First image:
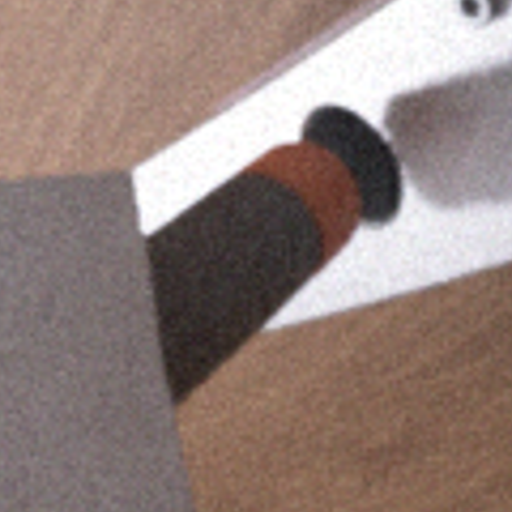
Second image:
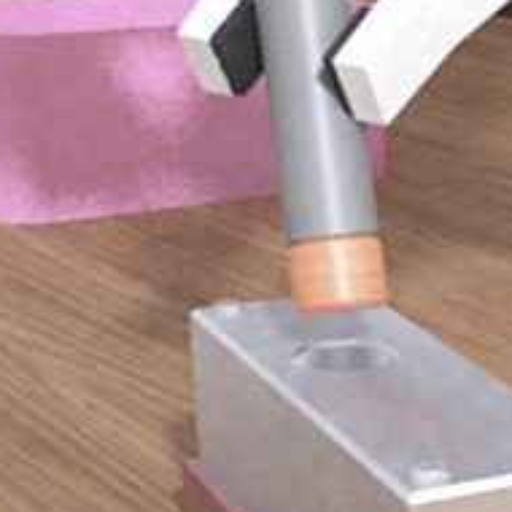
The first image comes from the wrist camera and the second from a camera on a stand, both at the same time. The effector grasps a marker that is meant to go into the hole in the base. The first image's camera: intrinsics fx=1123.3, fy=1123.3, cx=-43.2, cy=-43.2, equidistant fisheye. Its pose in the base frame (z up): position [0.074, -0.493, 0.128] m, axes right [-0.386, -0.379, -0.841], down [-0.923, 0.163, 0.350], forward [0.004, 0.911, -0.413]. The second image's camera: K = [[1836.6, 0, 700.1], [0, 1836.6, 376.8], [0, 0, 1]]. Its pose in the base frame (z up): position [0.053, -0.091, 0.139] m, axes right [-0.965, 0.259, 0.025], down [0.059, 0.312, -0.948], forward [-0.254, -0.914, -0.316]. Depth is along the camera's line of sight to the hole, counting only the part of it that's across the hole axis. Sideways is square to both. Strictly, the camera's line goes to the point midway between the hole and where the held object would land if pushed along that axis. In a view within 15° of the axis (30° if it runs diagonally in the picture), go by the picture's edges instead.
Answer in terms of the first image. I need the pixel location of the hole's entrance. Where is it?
(349, 167)
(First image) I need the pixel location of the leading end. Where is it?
(306, 197)
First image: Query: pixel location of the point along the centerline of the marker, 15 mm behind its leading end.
(244, 249)
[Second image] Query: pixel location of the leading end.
(342, 310)
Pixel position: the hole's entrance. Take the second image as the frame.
(343, 354)
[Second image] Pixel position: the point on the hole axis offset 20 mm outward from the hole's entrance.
(339, 239)
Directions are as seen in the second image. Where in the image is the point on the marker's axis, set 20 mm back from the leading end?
(326, 191)
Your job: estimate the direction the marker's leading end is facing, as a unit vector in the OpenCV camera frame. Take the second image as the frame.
[0.13, 0.99, -0.01]
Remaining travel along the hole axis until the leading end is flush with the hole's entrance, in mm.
8 mm
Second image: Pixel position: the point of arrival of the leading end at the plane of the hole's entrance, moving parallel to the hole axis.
(343, 354)
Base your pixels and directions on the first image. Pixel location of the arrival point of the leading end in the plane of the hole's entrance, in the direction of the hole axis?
(349, 167)
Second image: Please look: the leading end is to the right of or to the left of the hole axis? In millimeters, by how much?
0 mm
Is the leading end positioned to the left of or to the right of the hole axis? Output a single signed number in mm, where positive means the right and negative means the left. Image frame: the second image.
0
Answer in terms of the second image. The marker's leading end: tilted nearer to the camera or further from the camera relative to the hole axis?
nearer
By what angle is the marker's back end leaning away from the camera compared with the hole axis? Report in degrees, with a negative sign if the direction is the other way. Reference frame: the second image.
20
